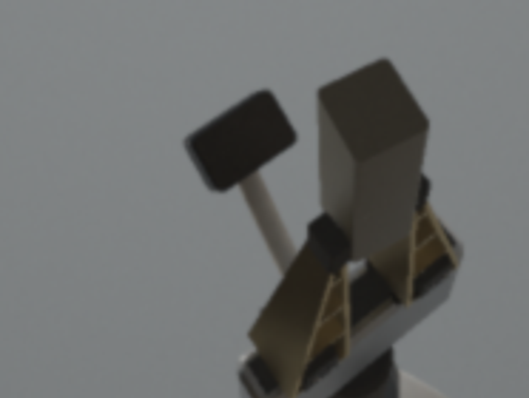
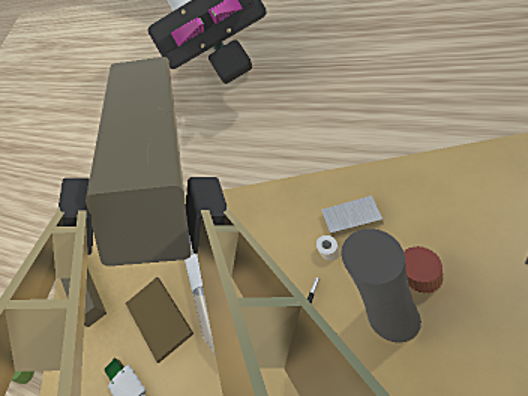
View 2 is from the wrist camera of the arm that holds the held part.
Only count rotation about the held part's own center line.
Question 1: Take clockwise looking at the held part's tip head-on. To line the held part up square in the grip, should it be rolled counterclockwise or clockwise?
Counterclockwise
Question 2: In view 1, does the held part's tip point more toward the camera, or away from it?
Toward
